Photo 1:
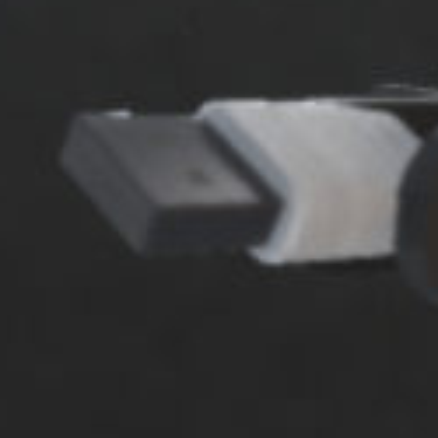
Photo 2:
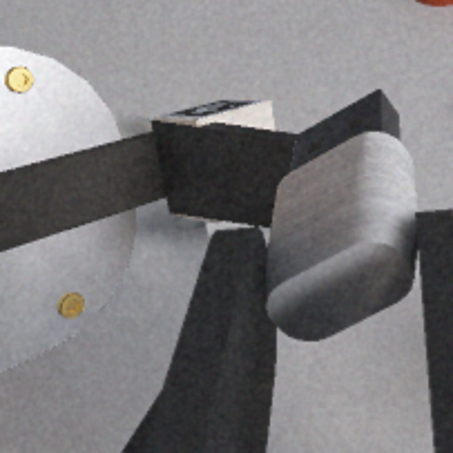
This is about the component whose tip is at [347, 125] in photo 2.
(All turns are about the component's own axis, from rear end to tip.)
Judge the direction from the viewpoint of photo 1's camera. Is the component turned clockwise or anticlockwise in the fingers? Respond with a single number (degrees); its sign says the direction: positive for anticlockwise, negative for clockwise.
-27
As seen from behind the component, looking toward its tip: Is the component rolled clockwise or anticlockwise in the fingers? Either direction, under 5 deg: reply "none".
Anticlockwise
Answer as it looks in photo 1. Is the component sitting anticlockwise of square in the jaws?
No
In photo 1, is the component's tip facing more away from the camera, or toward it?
Toward
